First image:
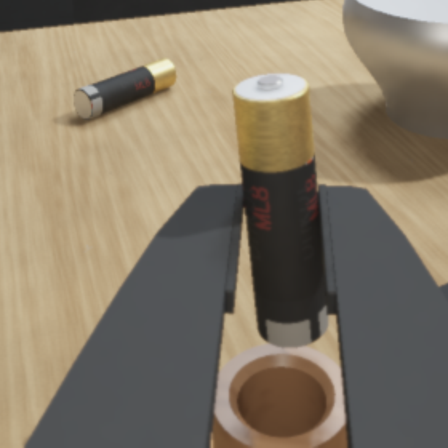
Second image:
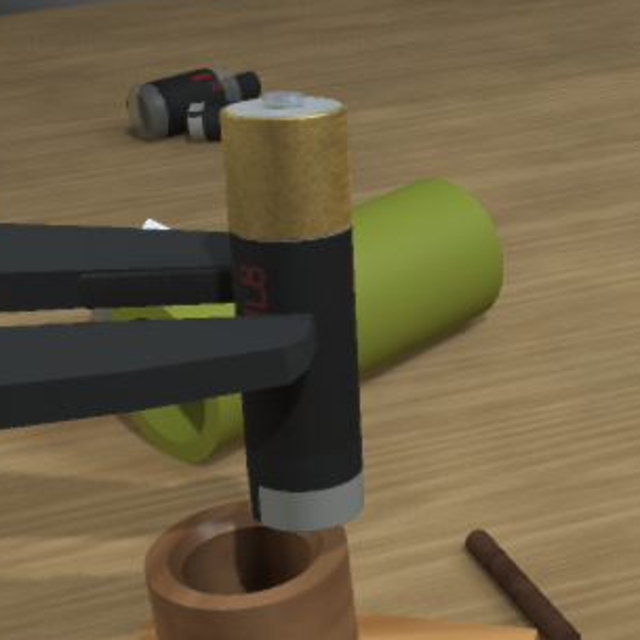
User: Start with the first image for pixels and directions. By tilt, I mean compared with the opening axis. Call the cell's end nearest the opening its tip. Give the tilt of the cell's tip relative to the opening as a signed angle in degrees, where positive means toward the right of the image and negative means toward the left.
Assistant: +5°
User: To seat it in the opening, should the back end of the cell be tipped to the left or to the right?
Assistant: right
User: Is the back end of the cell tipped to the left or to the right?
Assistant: left
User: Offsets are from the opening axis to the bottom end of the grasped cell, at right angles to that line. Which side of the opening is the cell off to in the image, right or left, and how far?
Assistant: Right, 2.0 mm
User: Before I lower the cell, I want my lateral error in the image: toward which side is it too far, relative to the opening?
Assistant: The right.
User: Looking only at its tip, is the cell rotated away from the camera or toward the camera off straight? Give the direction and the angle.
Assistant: Toward the camera, 3°
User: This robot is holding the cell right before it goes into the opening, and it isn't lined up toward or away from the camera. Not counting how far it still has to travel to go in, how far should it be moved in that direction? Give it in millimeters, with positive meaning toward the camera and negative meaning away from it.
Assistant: +9.4 mm
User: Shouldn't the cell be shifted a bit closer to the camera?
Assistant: Yes
